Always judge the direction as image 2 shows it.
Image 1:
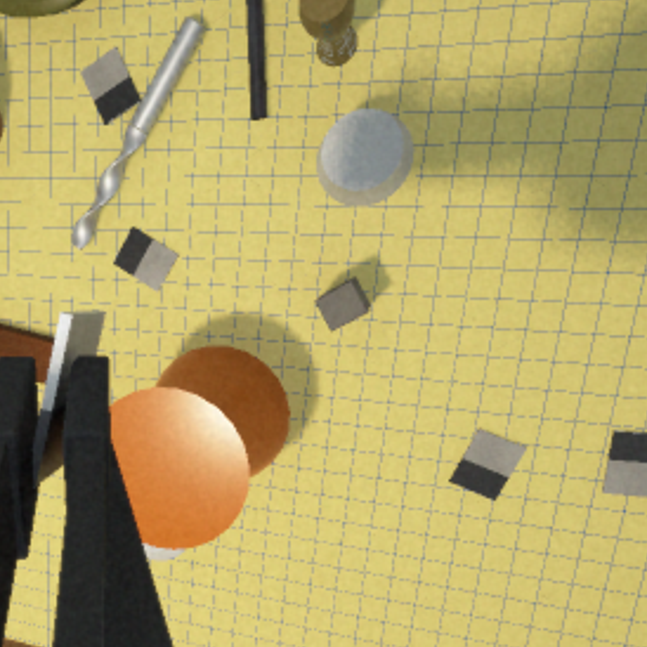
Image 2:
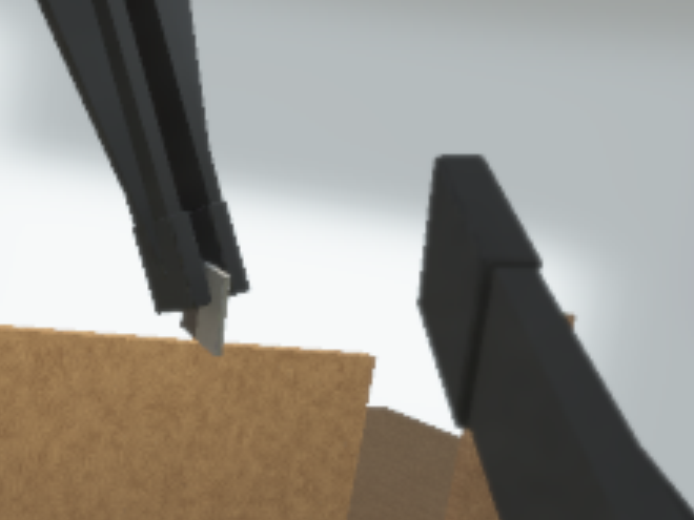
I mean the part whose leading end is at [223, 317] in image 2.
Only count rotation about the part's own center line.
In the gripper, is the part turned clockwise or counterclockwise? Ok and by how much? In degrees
14° clockwise
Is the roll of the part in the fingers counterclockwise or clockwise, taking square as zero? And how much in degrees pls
14° clockwise
